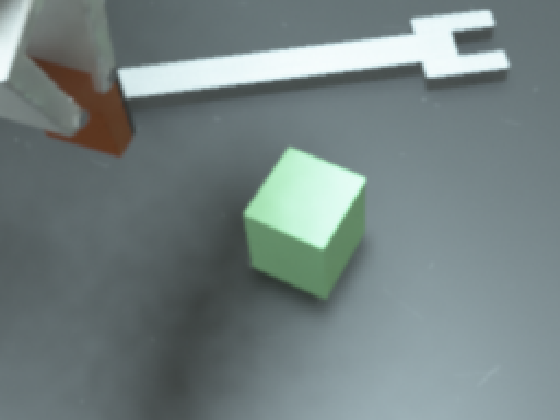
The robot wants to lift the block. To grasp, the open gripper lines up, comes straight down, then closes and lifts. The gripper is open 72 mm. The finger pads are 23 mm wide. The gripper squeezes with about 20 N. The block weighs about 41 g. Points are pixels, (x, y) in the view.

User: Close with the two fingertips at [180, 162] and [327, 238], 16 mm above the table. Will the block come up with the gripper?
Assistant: No
